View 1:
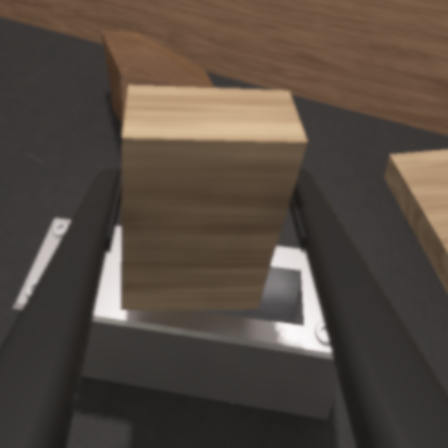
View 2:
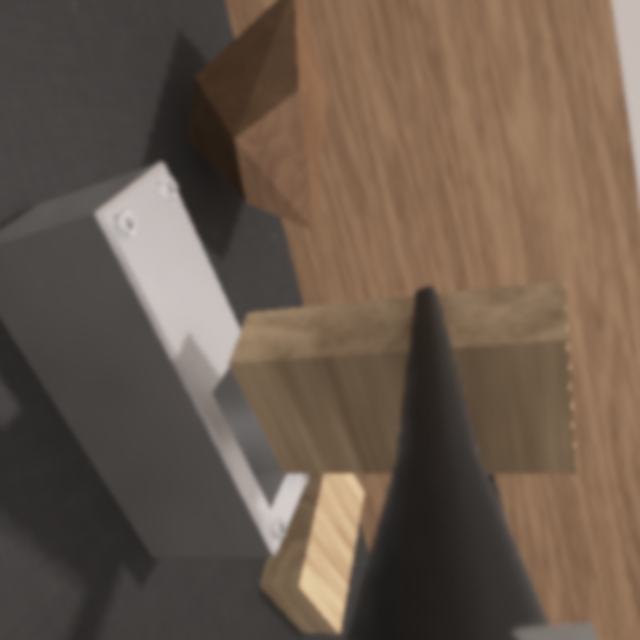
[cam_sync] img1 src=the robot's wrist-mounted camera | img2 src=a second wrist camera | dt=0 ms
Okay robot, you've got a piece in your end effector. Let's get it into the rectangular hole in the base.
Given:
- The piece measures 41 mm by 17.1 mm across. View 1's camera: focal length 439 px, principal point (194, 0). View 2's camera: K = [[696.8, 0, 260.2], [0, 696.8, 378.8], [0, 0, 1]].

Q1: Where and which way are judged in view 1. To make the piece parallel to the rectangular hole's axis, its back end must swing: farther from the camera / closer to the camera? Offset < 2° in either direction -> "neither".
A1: neither
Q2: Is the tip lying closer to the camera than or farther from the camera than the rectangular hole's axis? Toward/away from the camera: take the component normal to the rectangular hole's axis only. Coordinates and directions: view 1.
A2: closer
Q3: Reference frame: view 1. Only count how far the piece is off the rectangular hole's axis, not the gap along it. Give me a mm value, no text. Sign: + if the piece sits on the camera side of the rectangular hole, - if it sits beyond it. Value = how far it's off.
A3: 4.9
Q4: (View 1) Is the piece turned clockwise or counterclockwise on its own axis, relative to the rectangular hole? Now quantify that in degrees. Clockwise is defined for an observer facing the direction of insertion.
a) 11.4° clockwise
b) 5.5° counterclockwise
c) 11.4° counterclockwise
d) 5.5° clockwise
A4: c
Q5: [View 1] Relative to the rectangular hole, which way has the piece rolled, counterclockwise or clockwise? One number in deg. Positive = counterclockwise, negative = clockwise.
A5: 11.4
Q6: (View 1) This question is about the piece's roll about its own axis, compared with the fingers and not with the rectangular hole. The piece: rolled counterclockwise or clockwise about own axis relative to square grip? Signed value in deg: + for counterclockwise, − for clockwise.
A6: 3.0
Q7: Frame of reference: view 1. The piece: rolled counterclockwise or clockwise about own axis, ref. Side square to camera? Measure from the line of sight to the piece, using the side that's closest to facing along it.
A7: counterclockwise
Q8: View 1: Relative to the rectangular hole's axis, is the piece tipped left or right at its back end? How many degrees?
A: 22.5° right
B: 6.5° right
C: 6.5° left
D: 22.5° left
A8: B
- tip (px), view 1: (188, 279)
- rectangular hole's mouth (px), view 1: (240, 288)
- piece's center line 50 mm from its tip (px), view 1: (204, 169)
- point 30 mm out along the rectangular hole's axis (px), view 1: (242, 233)
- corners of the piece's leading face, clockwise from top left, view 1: (125, 252), (248, 252), (258, 309), (119, 310)
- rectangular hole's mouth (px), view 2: (253, 433)
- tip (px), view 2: (266, 396)
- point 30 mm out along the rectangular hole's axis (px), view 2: (354, 423)
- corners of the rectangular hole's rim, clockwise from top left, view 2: (236, 355), (289, 468), (270, 510), (211, 392)
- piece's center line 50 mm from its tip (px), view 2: (472, 387)
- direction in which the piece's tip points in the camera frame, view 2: [-0.91, 0.05, 0.41]
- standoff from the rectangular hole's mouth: 13.4 mm
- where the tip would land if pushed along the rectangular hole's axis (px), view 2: (221, 402)
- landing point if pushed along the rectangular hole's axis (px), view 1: (190, 302)
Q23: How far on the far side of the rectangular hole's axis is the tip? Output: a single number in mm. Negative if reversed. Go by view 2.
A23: -14.6
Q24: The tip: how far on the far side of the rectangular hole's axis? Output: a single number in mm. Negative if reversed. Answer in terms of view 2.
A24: -14.6
